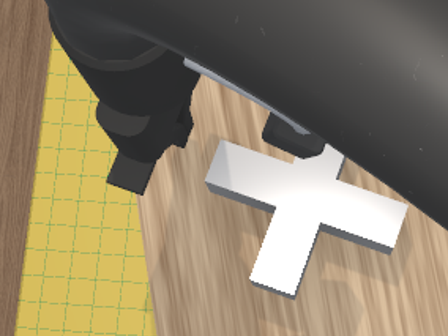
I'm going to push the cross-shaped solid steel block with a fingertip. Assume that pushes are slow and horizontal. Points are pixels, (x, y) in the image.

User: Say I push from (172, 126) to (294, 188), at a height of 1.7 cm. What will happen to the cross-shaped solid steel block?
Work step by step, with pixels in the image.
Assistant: In the image, it goes mostly right.
The center of mass is at (306, 198).
The push's line passes through the center of mass.
Pushing right, through the center of mass, slides it with almost no turn.
Answer: It slides along with almost no turn.
